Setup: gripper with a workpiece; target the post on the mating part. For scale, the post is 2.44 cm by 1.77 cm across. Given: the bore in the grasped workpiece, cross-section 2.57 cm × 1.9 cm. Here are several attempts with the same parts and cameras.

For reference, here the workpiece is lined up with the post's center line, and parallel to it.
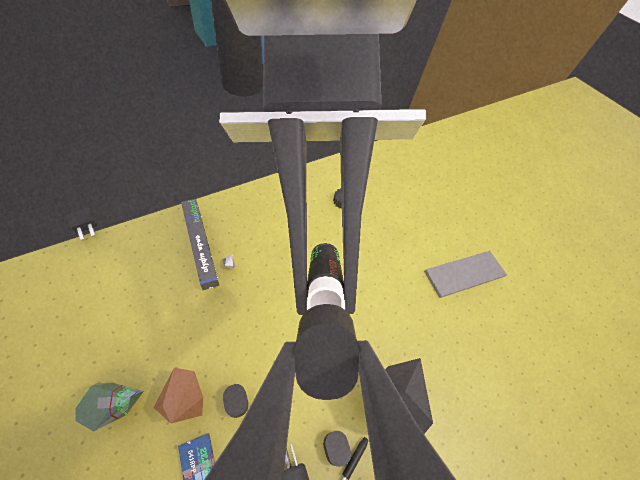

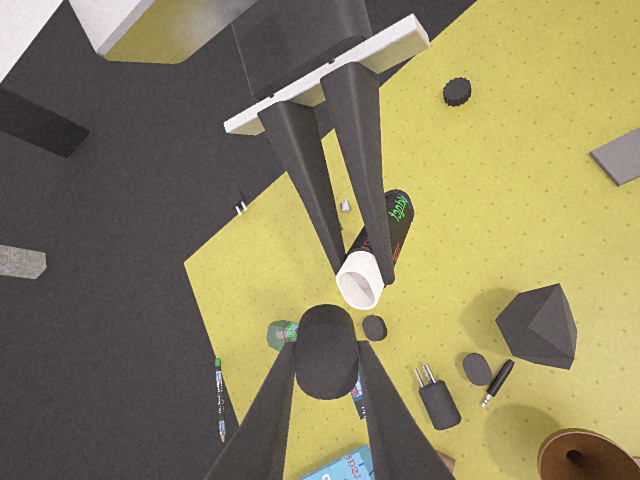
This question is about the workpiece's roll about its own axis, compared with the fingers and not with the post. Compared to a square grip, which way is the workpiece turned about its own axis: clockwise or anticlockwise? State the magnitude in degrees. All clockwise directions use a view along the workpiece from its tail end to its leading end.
0.0 degrees
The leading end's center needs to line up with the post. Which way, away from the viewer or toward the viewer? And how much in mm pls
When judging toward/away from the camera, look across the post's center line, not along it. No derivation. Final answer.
away, 2.0 mm
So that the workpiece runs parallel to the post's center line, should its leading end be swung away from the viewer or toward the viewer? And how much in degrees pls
toward, 28.8 degrees
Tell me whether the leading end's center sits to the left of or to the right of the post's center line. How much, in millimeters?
left, 2.2 mm

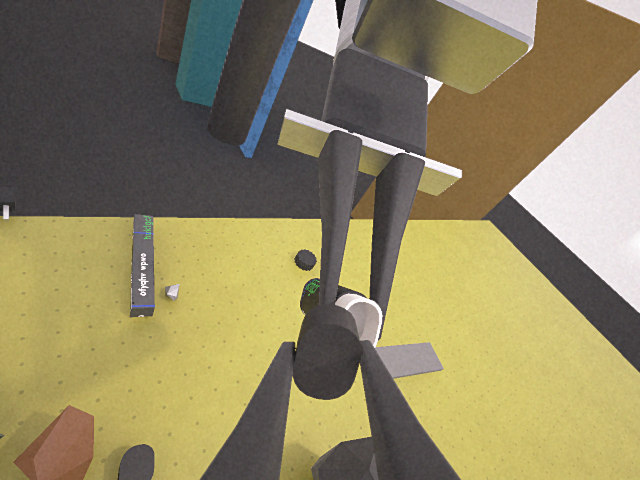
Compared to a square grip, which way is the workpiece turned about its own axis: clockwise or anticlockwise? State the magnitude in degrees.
clockwise, 14.9 degrees
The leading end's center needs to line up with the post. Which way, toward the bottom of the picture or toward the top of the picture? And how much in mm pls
up, 2.1 mm
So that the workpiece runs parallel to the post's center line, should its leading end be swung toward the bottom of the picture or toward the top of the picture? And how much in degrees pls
down, 13.7 degrees
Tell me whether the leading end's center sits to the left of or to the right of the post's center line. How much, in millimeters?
left, 15.7 mm

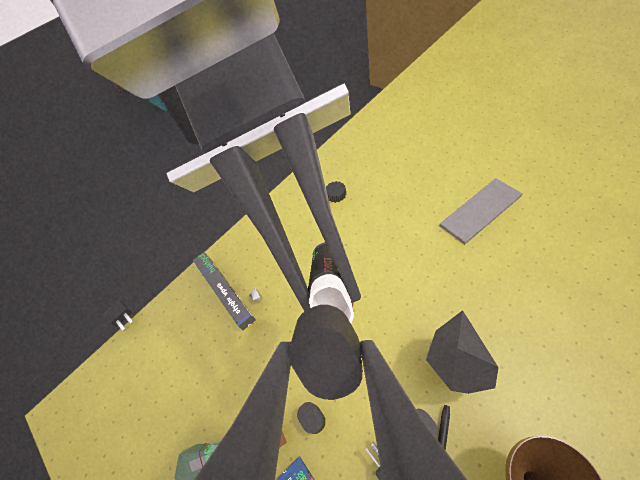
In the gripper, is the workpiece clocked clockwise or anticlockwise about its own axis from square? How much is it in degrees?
anticlockwise, 26.8 degrees
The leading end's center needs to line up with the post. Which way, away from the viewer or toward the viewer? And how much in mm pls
toward, 0.2 mm
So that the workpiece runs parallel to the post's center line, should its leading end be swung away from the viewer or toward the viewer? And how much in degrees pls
away, 3.1 degrees
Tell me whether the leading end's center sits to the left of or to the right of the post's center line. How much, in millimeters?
left, 2.2 mm

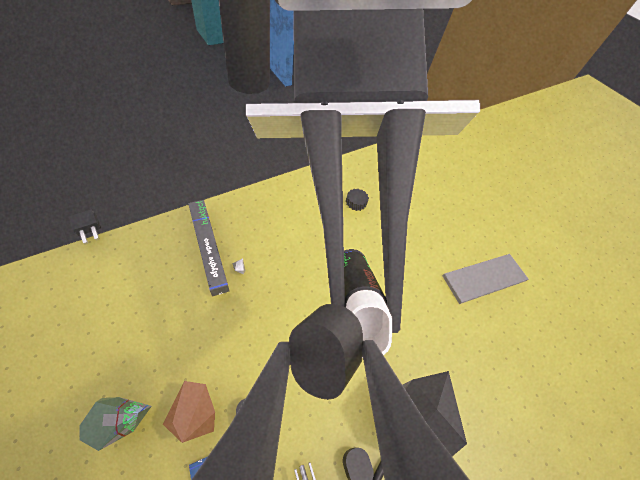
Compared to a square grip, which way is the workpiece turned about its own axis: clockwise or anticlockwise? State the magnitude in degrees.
anticlockwise, 1.6 degrees
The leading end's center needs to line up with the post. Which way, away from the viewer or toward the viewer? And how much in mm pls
away, 2.9 mm
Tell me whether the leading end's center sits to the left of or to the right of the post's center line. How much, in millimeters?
left, 13.5 mm

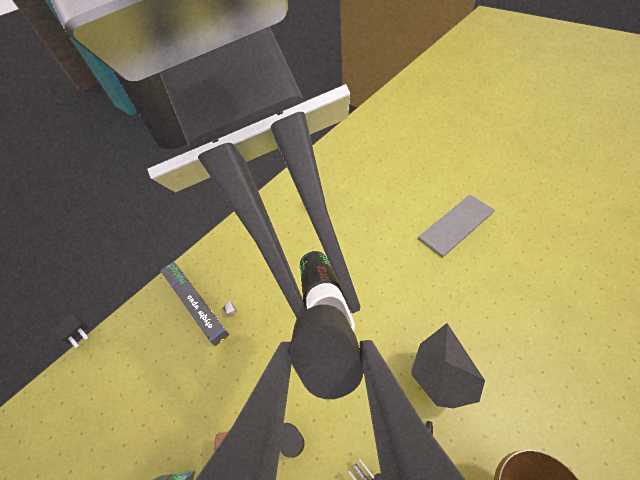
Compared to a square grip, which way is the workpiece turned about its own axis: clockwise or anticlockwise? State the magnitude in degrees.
anticlockwise, 25.7 degrees
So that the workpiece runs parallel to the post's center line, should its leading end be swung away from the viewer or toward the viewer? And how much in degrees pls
away, 1.0 degrees
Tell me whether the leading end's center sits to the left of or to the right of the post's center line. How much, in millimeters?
left, 4.0 mm

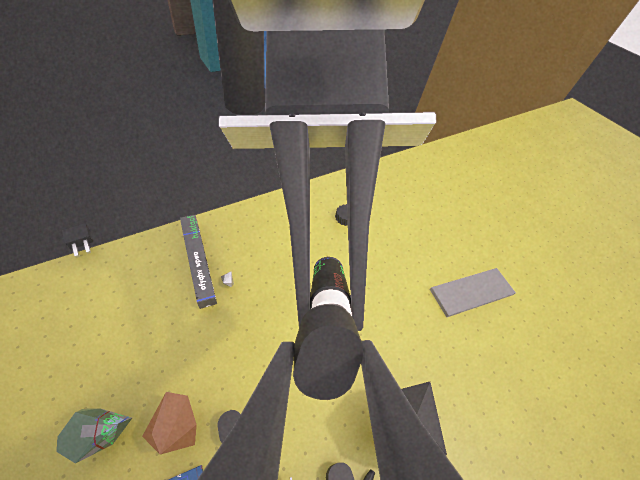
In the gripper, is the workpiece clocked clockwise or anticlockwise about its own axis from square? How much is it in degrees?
clockwise, 17.8 degrees
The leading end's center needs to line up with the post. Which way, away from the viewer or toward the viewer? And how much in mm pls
away, 0.4 mm
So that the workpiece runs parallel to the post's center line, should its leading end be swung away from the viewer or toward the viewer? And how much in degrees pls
away, 5.3 degrees
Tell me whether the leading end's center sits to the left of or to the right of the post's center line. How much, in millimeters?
left, 2.9 mm

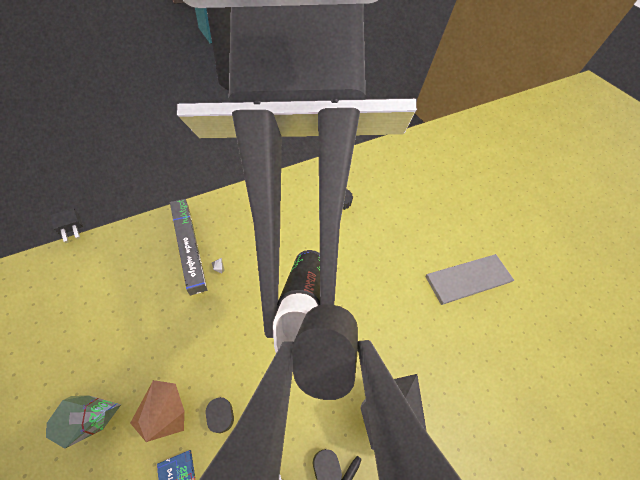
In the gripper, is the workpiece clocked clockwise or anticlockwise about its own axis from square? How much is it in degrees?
anticlockwise, 0.4 degrees
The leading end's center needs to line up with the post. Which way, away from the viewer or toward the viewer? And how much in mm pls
away, 2.6 mm
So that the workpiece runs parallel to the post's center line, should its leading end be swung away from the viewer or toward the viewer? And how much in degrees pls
away, 5.1 degrees
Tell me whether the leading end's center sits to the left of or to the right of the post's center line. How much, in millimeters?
right, 13.7 mm
